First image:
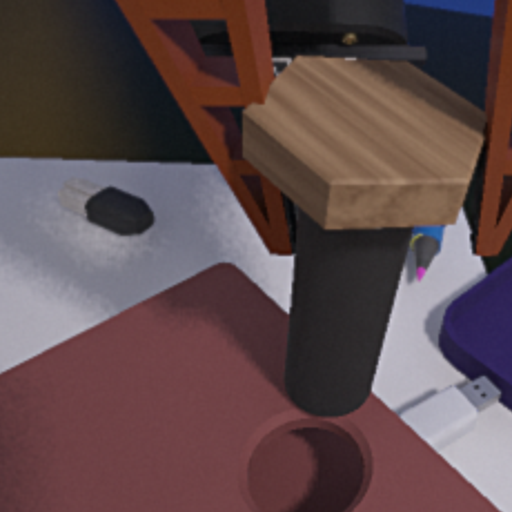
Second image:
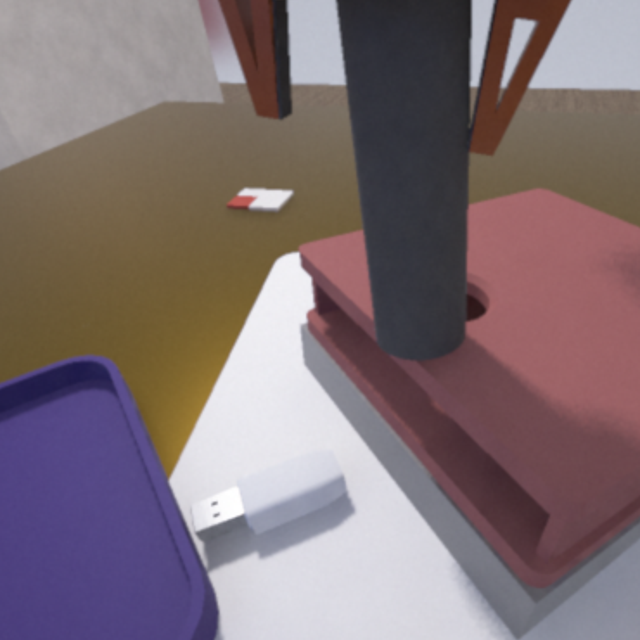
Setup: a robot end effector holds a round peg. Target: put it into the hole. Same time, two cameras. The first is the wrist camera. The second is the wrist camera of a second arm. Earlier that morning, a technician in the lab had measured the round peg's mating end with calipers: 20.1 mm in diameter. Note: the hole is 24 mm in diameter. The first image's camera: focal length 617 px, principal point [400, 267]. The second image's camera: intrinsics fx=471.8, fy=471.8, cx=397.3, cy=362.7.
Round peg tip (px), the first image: [328, 378]
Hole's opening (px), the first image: [306, 464]
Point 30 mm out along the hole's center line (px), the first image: [301, 377]
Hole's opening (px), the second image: [444, 293]
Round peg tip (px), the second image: [420, 333]
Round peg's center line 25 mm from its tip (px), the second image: [415, 225]
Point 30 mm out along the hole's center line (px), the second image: [456, 173]
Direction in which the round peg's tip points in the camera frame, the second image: [0.07, 0.79, 0.60]
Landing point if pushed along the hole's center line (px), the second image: [420, 337]
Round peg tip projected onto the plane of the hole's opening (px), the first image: [328, 381]

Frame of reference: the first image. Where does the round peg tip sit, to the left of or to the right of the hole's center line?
Right

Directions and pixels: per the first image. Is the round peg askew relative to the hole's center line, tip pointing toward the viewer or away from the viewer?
Away

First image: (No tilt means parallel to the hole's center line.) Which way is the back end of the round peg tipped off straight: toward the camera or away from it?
The back end is tipped toward the camera.

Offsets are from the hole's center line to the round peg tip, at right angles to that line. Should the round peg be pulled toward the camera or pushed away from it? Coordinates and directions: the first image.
pulled

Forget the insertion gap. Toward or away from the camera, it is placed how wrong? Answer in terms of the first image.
Too far away from the camera

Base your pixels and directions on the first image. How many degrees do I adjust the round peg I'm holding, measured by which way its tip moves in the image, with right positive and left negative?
6°

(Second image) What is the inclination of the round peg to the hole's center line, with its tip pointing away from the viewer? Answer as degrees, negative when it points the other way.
-1
